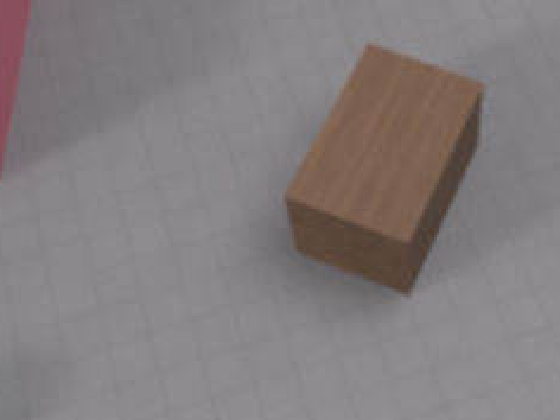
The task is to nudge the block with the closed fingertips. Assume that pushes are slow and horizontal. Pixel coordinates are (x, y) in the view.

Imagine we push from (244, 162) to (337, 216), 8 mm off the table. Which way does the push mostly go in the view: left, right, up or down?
right

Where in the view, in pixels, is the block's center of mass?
(388, 168)

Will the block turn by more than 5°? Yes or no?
Yes
